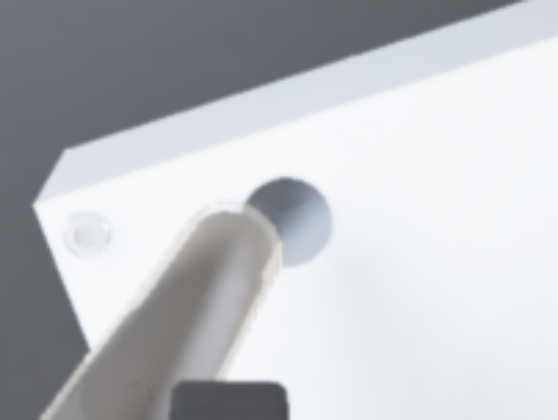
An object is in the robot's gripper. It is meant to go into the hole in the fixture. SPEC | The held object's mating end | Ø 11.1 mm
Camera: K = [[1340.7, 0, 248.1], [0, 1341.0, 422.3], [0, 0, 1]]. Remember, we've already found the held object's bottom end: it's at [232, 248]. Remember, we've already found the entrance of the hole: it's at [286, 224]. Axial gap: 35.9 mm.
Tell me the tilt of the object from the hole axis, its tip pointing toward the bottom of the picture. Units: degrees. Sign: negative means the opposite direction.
-3.0
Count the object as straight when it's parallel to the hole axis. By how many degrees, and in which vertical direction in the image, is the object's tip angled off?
3.0° up
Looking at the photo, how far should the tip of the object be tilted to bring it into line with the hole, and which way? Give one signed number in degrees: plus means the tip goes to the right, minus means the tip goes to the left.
-11.0°
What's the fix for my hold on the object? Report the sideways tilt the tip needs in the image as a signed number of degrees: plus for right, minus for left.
-11.0°
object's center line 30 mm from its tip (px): [159, 368]
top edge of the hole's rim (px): [286, 178]
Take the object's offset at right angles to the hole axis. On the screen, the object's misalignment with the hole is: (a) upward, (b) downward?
(a) upward
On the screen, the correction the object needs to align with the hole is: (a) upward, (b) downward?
(b) downward
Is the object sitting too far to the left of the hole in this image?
Yes
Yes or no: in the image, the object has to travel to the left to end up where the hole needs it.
No
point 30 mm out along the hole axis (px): [291, 300]
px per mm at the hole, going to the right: 7.6
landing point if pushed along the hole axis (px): [237, 166]
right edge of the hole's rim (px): [333, 225]
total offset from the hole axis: 10 mm
